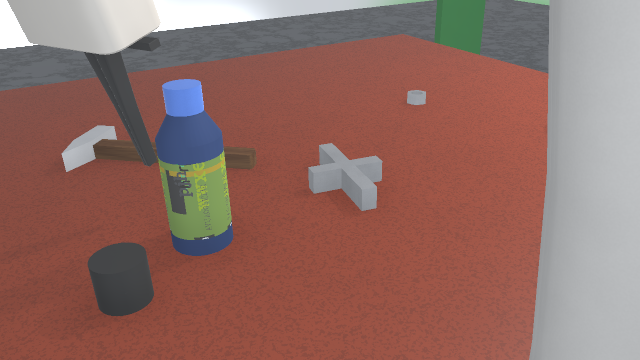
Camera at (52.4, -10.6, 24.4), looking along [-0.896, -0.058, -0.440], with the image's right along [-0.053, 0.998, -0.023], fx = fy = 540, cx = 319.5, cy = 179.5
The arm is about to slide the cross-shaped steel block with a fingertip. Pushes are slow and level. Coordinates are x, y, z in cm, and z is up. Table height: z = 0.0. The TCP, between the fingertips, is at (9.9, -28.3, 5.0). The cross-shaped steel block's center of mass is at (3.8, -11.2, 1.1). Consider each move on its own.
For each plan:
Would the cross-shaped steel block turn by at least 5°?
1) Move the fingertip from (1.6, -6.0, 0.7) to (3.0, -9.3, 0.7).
No
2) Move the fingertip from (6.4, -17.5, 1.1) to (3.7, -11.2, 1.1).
No
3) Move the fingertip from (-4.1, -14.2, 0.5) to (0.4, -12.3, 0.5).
No
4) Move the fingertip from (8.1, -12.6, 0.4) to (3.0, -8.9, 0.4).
Yes
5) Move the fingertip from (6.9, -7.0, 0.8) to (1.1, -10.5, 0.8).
Yes
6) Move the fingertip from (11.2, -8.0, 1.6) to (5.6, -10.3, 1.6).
No
